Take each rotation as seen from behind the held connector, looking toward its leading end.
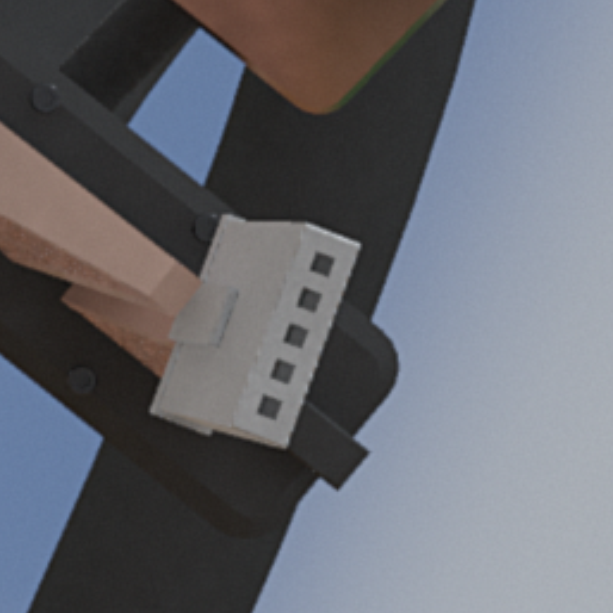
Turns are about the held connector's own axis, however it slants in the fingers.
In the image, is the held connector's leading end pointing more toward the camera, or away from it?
Toward
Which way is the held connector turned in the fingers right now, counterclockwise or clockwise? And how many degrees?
Clockwise, 18 degrees
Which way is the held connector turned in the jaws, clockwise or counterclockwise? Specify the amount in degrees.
Clockwise, 18 degrees
